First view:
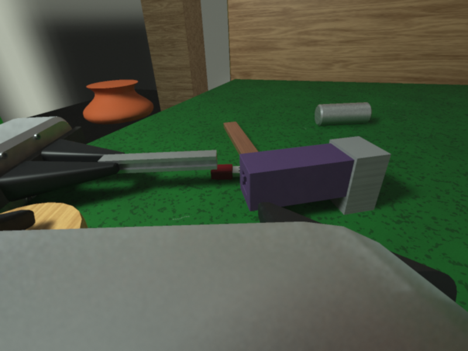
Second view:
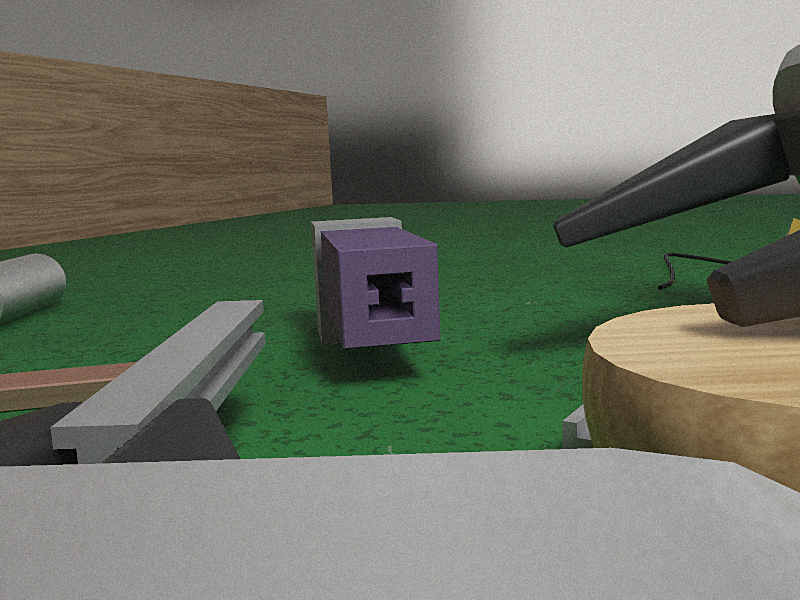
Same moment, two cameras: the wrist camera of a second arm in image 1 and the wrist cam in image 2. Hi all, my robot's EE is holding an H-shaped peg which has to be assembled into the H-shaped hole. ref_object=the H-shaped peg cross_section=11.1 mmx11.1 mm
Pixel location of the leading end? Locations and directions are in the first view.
x=216, y=159
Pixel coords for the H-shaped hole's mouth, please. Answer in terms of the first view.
x=244, y=181
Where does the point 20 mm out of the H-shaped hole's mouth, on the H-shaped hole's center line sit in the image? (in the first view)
x=213, y=186
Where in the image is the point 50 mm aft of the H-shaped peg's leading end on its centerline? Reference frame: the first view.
x=152, y=162
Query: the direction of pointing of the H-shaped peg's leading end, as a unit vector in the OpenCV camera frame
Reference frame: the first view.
[1.00, -0.04, 0.00]
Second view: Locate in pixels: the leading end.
x=241, y=322
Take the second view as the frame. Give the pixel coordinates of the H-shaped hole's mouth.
x=390, y=296
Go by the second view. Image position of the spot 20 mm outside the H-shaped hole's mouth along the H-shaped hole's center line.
x=403, y=310
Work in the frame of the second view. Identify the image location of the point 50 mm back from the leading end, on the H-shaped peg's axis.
x=183, y=381
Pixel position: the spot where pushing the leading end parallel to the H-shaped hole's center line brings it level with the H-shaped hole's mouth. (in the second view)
x=243, y=313
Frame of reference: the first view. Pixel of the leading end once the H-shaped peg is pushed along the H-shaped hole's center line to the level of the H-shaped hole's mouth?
x=232, y=157
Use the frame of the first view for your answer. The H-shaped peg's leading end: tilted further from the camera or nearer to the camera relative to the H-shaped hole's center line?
Nearer
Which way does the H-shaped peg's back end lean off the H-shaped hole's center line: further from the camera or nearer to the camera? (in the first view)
Further
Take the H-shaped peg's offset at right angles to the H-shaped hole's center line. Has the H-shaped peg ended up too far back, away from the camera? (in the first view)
Yes
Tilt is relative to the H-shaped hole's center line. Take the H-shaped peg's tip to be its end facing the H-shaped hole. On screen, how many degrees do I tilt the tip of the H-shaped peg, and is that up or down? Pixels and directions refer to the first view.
4.8°, up
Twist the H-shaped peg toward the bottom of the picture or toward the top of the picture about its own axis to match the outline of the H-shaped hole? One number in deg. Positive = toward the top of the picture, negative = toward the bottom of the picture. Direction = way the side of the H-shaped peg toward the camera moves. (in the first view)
0.7
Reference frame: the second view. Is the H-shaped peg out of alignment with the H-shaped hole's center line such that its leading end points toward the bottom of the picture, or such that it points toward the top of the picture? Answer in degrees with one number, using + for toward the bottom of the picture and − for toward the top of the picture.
-0.4
